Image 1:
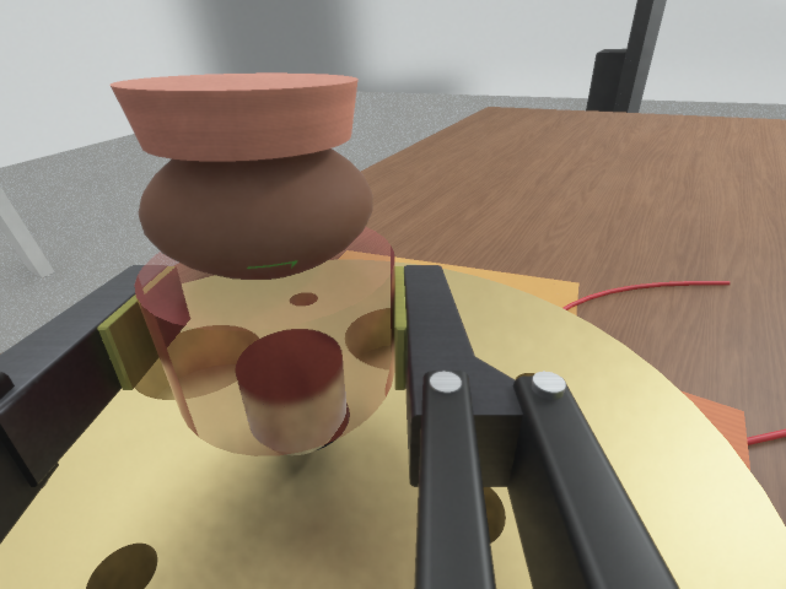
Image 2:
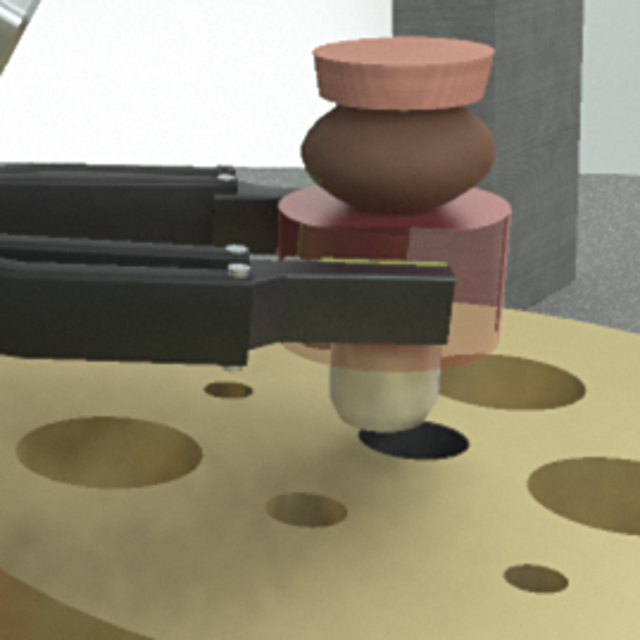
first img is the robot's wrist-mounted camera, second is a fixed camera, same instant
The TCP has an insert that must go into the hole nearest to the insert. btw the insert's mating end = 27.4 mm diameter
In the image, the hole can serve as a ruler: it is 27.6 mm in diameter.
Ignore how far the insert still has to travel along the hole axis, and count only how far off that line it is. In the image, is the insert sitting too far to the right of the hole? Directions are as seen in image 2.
No
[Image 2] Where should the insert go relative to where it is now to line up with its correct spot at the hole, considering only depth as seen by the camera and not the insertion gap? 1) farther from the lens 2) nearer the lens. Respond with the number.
1
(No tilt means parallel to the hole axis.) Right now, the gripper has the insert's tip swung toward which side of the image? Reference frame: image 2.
Right
